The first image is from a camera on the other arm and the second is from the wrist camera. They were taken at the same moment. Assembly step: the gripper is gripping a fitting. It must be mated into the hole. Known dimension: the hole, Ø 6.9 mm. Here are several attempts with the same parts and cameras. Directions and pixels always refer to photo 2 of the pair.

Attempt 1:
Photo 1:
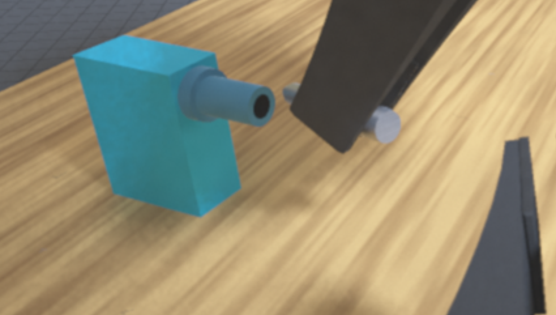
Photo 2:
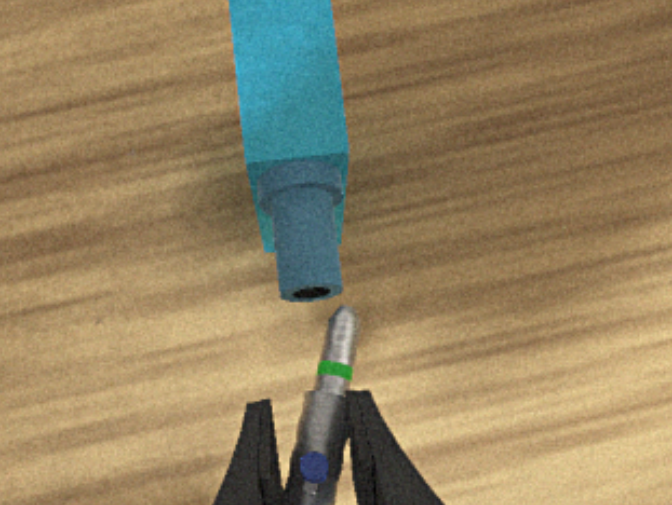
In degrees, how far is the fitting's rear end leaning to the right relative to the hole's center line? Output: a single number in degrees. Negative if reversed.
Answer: -18
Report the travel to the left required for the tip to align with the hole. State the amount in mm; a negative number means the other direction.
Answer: 6
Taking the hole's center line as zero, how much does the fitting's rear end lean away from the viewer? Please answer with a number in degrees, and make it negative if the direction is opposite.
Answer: -6
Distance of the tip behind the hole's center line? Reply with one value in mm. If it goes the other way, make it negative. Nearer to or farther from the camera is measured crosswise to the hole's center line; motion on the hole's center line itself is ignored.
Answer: -3
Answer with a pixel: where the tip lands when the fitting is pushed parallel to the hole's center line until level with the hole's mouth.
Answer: (344, 284)
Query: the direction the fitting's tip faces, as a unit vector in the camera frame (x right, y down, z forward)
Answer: [0.20, -0.96, 0.19]

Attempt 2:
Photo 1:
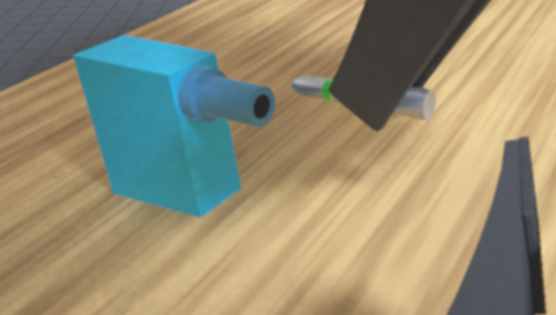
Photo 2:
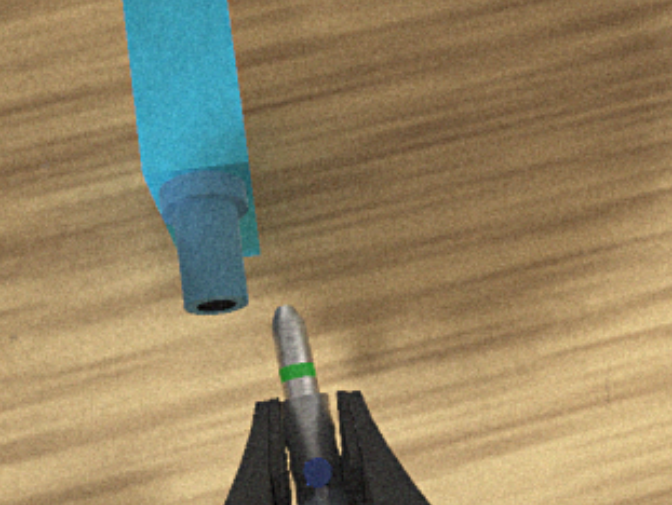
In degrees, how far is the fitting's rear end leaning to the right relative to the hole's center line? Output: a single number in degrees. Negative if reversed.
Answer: 3
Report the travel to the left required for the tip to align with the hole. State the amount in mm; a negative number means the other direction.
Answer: 11
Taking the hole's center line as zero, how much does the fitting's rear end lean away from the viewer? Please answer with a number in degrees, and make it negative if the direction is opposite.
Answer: -1
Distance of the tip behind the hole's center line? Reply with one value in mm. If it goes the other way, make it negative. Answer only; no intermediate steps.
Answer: -3
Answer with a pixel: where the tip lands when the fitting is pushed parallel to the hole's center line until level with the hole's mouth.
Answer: (282, 293)
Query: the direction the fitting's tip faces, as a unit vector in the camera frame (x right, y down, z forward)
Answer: [-0.20, -0.97, 0.14]

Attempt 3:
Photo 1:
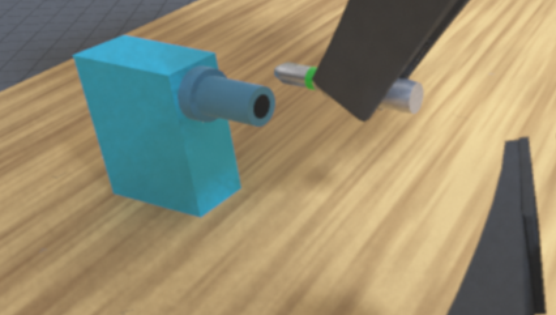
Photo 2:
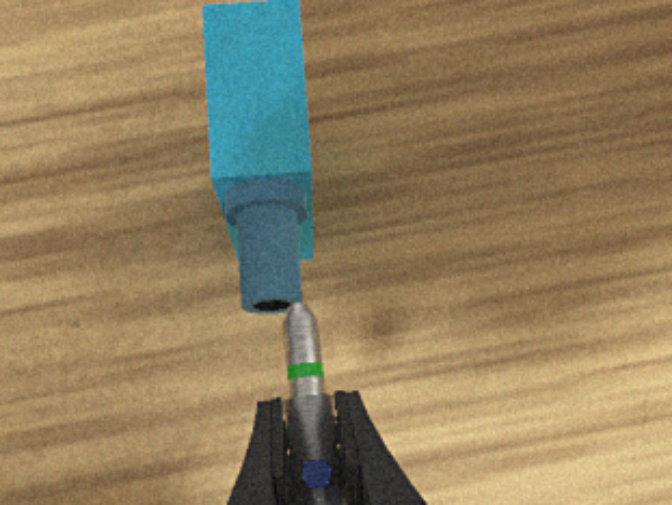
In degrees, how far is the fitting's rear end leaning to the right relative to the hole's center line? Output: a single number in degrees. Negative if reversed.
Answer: 2
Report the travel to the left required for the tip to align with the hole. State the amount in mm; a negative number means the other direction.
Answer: 5
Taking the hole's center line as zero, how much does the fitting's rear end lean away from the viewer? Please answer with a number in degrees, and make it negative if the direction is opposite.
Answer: 1
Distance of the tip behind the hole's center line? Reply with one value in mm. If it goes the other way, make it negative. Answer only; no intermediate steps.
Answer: -9
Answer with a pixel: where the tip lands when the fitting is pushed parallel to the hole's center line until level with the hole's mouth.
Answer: (296, 289)
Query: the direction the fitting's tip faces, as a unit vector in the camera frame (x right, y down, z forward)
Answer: [-0.11, -0.99, 0.12]

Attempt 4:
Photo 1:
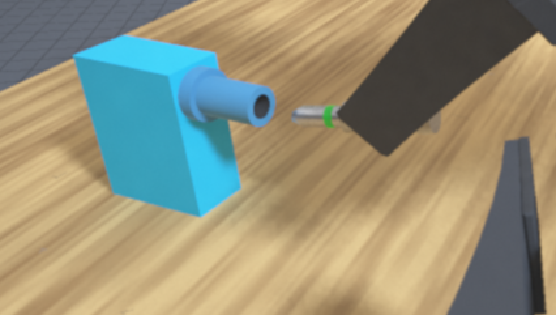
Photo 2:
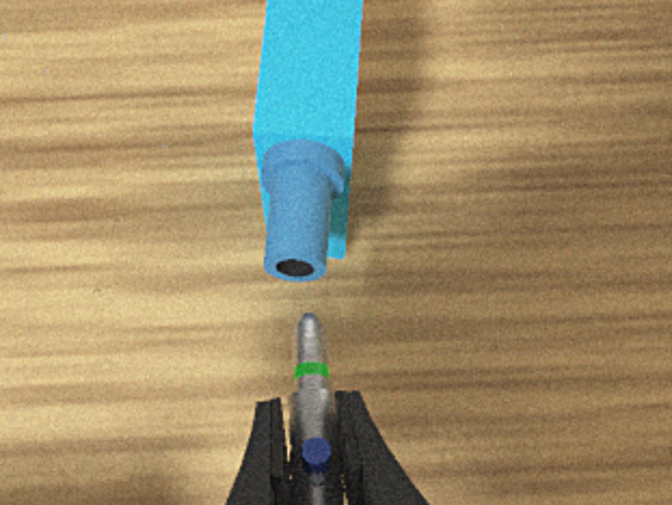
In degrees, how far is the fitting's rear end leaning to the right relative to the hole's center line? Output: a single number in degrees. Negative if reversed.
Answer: 6
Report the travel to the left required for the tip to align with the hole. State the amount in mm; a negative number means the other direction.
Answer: 3
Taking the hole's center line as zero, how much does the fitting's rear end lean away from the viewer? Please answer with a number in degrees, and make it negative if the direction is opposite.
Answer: -8
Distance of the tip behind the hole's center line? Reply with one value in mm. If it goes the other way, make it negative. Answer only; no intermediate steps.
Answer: 2
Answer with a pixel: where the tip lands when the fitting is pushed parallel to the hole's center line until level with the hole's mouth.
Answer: (311, 276)
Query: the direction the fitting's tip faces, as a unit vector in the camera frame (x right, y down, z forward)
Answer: [-0.04, -0.92, 0.39]

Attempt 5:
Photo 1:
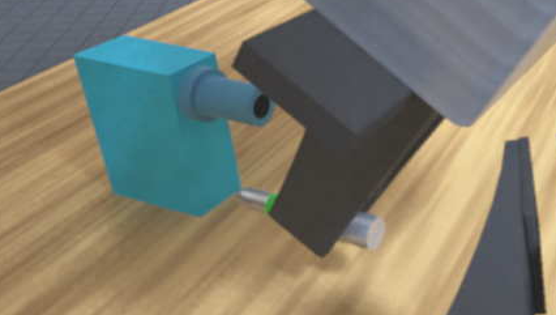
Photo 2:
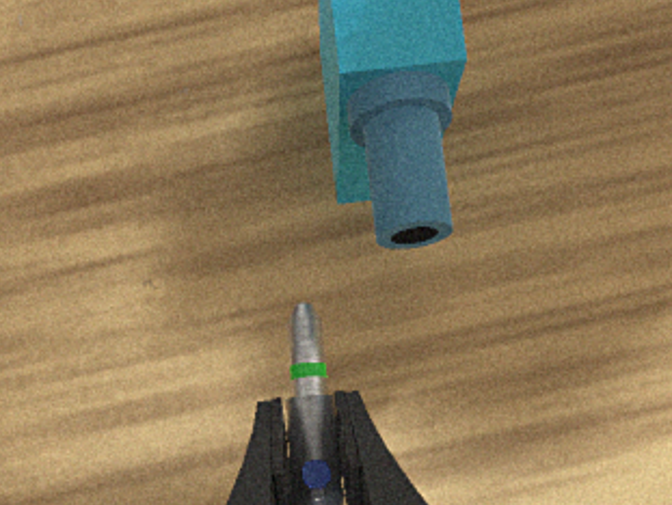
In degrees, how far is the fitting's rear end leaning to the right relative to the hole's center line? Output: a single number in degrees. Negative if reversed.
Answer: -1
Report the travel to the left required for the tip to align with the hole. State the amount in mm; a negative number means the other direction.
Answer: -18
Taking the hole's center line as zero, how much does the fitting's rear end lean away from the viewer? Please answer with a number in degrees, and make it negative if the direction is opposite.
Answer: 0
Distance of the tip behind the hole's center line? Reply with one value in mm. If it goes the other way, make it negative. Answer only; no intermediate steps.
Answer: 16
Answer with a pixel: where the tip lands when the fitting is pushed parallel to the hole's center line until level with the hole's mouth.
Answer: (300, 282)
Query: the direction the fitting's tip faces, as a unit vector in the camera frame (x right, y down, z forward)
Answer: [-0.08, -0.99, 0.12]

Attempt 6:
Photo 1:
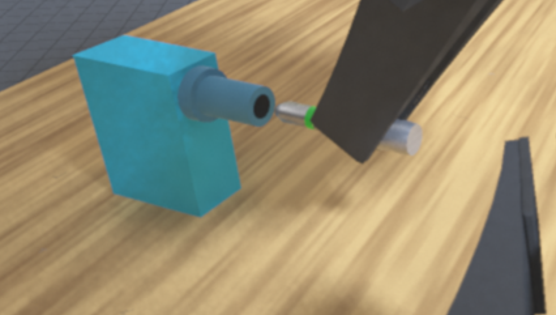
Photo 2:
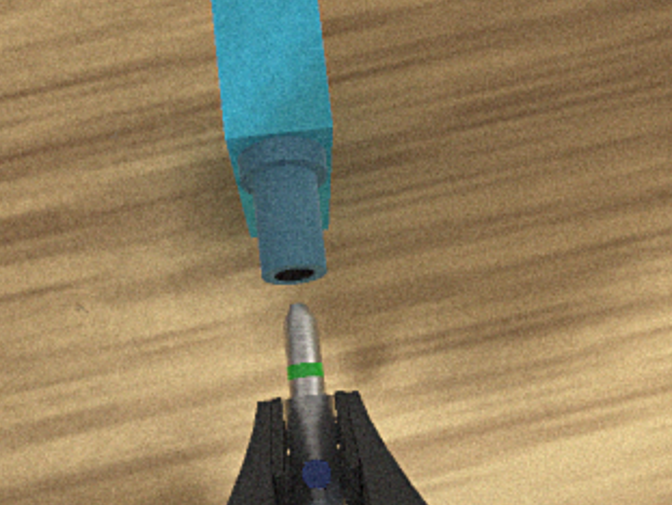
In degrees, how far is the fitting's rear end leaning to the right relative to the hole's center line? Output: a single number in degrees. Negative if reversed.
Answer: 0
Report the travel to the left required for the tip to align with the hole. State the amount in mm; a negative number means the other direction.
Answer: 0
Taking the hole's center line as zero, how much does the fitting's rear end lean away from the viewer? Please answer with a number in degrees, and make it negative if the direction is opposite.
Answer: 0
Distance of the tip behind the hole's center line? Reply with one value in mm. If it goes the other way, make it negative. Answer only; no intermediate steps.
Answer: 0
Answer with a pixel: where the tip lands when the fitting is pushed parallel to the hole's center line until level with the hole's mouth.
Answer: (294, 274)
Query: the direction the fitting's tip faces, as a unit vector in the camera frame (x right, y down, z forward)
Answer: [-0.11, -0.99, 0.12]
